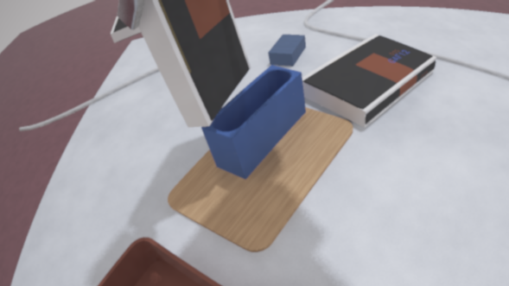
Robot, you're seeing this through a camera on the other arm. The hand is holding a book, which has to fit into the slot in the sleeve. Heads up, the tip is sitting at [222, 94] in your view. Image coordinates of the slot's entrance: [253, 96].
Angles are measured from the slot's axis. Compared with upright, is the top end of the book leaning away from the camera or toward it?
away

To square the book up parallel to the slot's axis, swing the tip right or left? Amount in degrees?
left, 5.6°

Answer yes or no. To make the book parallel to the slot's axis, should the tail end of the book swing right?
yes

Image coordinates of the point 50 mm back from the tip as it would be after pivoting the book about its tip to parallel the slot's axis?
[203, 27]

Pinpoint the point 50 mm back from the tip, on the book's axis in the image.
[194, 26]

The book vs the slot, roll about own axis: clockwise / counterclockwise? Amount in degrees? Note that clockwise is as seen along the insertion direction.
counterclockwise, 17.0°

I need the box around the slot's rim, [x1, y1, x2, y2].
[212, 69, 290, 130]

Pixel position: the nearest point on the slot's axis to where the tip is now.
[251, 87]
